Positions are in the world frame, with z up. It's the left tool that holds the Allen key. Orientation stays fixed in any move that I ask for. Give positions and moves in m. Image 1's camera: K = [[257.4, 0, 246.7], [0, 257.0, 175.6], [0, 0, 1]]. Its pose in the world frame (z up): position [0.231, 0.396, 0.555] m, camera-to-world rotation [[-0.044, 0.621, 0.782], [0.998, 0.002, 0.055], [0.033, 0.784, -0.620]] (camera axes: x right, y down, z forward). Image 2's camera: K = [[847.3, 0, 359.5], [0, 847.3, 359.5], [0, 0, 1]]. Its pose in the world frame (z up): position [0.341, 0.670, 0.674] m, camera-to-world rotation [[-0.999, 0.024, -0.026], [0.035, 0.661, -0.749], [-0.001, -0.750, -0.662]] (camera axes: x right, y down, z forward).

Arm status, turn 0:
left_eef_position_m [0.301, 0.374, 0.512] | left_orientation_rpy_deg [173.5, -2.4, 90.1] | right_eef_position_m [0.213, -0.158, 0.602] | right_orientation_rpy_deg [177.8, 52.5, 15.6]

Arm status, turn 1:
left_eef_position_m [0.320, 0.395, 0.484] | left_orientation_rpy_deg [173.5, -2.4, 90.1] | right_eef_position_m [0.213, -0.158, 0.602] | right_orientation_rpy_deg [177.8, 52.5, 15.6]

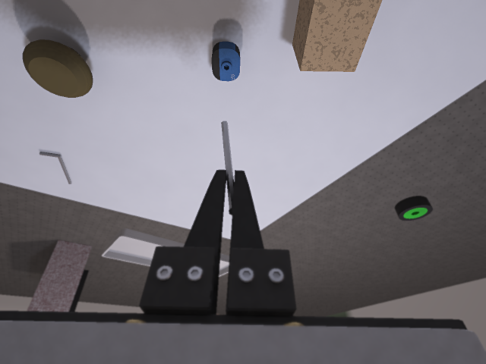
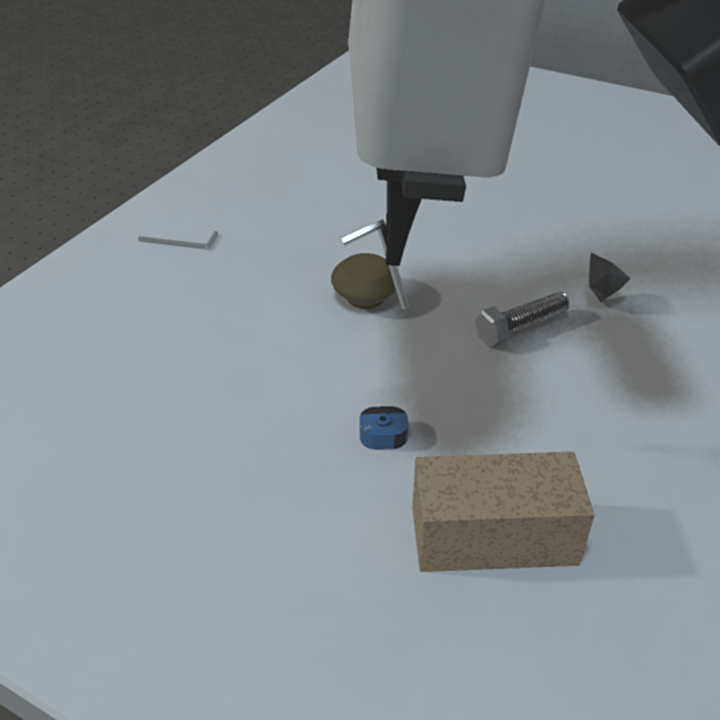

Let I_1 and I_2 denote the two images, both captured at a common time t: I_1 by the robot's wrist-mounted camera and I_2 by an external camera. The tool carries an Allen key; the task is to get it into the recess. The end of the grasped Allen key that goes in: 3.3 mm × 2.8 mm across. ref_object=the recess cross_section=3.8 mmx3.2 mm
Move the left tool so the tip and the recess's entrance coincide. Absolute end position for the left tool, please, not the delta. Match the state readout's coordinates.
[0.328, 0.395, 0.418]
